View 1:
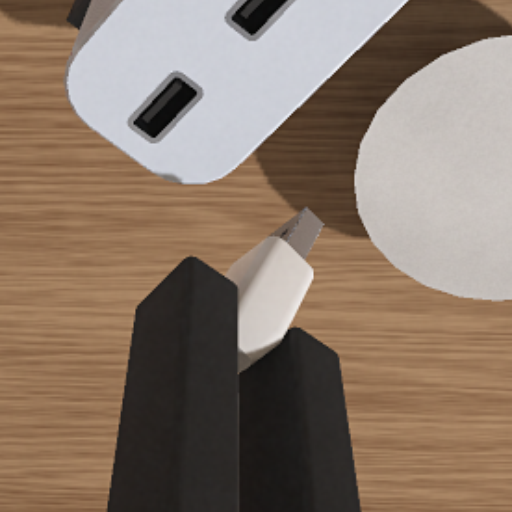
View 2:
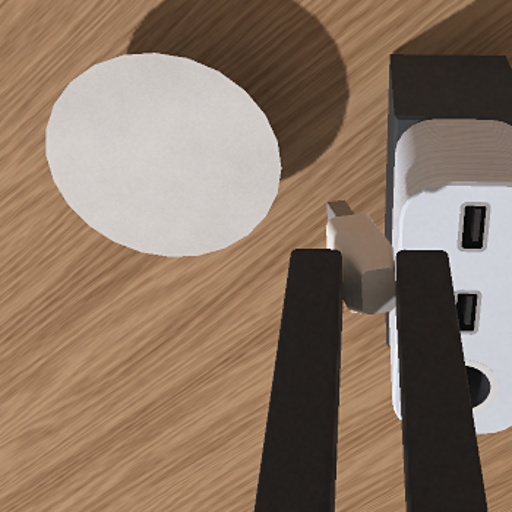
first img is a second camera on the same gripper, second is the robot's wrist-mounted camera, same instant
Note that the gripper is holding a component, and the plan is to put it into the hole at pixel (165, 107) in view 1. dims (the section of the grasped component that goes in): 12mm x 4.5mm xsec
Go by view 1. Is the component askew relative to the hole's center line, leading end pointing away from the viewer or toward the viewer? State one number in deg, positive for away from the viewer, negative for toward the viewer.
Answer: -1

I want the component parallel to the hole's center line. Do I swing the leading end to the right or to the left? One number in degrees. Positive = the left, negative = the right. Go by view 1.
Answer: 21

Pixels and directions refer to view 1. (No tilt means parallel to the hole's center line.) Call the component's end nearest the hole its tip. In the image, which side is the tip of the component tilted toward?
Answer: Right

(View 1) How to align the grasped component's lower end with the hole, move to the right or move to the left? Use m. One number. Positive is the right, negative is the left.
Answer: -0.0238

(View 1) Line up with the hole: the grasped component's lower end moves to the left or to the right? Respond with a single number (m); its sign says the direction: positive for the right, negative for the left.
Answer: -0.0238

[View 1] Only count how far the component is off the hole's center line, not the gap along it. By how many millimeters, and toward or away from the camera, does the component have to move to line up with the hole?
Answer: 22.9 mm toward the camera.

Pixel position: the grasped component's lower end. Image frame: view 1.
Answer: [294, 230]

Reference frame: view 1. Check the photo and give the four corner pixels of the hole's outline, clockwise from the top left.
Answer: [176, 75], [198, 92], [154, 139], [131, 122]

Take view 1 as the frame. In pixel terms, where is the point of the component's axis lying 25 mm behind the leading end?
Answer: [244, 318]

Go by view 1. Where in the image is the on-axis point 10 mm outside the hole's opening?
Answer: [160, 136]

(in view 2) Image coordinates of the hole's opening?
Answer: [473, 227]

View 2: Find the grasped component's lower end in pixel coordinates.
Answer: [336, 224]

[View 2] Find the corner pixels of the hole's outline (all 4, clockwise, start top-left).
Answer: [464, 205], [486, 206], [482, 248], [461, 248]

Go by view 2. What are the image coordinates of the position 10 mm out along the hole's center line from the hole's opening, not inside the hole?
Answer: [479, 254]

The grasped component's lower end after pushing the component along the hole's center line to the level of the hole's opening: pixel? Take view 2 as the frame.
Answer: [337, 215]

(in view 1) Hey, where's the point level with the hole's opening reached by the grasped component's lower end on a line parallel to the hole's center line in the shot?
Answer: [293, 219]
